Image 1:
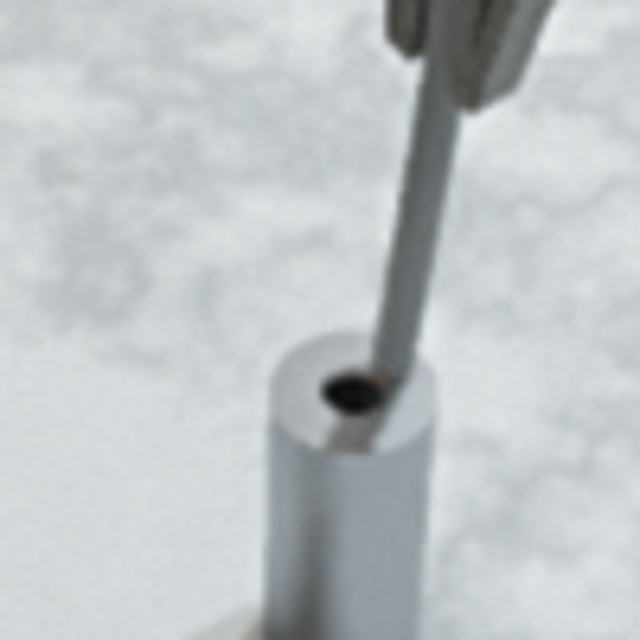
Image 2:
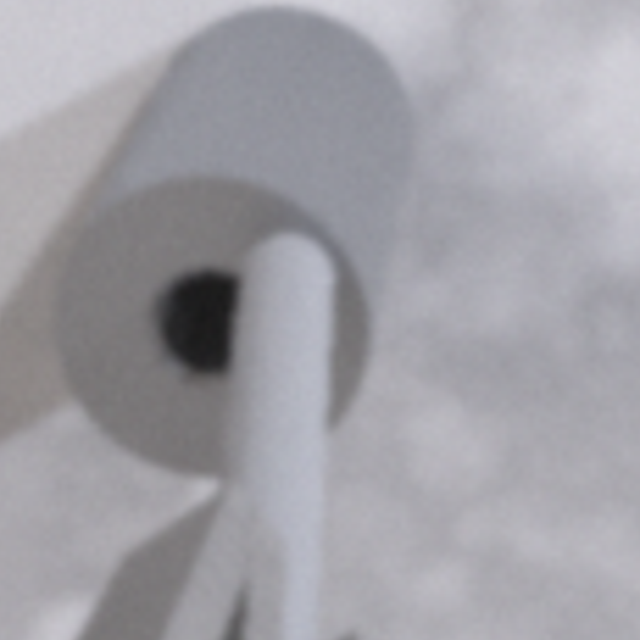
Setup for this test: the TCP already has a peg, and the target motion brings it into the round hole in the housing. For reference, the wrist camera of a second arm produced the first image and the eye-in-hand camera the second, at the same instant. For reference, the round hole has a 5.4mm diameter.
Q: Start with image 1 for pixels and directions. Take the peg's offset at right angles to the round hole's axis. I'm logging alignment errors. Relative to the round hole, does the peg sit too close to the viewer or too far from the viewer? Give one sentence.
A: It sits too far from the viewer.
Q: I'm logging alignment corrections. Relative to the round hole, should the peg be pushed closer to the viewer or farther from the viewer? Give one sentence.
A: It should be pushed closer to the viewer.
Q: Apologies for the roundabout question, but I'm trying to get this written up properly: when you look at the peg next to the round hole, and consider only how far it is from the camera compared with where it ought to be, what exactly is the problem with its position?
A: It's too far from the camera
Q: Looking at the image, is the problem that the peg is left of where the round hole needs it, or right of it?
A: It's right of it.
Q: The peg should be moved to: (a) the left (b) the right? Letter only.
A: a
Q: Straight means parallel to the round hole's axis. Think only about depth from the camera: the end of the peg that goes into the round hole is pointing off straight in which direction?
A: Away from the camera
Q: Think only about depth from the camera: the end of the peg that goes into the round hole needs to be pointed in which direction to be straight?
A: Toward the camera
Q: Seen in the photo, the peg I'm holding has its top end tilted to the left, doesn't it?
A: No
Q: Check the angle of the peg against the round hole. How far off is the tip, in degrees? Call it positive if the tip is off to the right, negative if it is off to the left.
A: -5°
